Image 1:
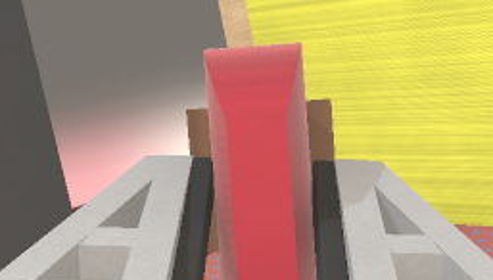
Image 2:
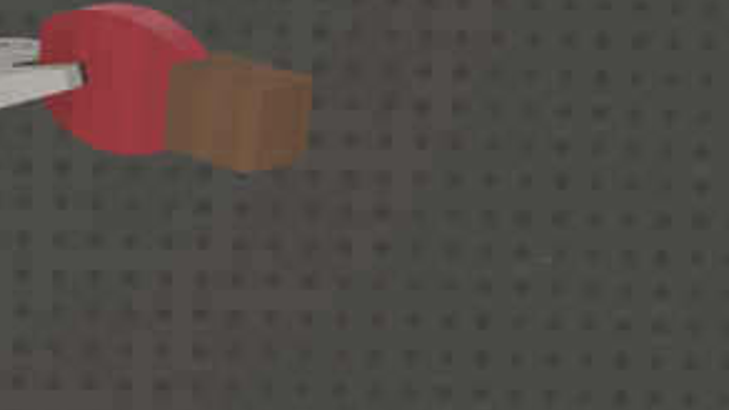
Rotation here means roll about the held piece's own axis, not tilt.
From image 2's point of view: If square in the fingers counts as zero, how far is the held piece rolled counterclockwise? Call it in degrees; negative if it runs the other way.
-6

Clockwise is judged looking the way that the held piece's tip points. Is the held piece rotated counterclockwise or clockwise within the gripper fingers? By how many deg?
counterclockwise, 6 degrees

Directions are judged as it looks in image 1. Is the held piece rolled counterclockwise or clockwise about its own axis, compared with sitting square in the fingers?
counterclockwise

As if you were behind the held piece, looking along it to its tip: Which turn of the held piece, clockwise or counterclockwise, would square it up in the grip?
clockwise

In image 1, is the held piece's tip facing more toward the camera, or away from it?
away
